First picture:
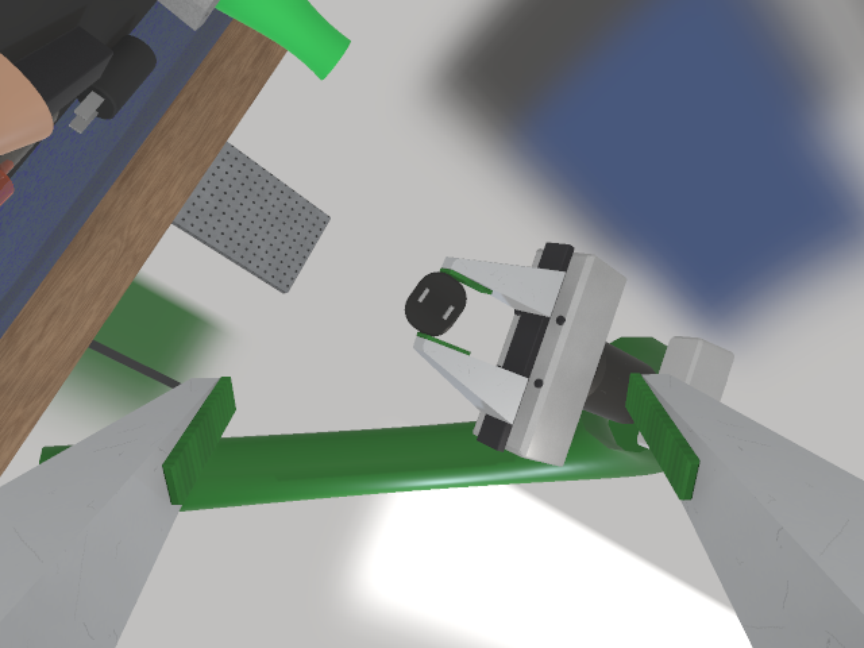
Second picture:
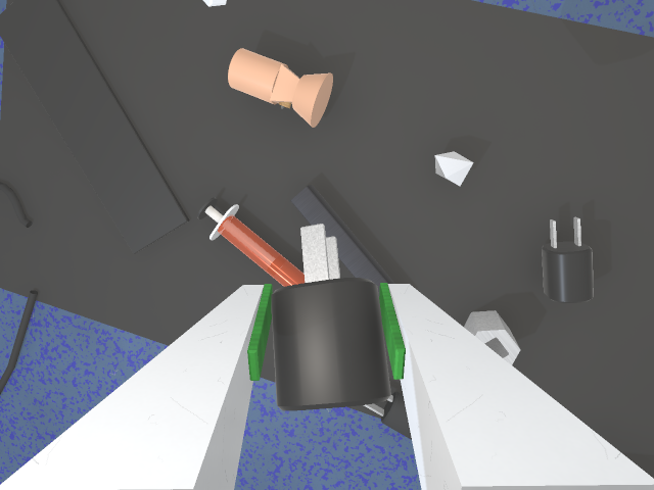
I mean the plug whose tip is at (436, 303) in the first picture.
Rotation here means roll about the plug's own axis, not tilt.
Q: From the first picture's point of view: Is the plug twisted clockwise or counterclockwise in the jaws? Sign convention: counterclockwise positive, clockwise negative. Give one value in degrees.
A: -16
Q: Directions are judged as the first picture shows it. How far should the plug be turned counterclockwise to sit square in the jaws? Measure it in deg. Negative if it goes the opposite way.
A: 16
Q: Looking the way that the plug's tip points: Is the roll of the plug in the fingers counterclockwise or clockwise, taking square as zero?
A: Counterclockwise
